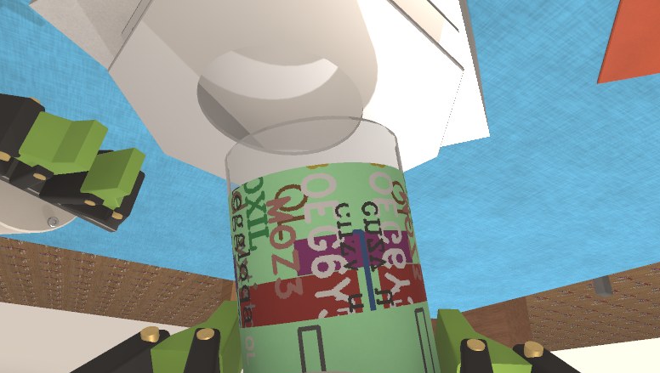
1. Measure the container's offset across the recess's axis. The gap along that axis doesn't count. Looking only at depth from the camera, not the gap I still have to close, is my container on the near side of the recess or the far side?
It's on the near side.

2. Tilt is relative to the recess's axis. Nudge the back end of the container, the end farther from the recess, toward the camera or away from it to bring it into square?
Toward the camera

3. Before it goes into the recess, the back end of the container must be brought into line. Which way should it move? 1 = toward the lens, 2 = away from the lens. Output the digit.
1

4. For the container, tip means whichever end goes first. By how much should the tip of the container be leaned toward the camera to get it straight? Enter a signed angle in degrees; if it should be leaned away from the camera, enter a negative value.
-13°

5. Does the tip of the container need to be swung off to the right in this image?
Yes.

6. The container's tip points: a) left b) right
a

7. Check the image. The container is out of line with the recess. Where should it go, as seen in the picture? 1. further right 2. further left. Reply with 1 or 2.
2

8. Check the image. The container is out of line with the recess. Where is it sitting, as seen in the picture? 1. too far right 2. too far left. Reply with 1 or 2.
1

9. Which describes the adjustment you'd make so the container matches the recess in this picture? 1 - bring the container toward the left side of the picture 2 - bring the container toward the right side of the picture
1
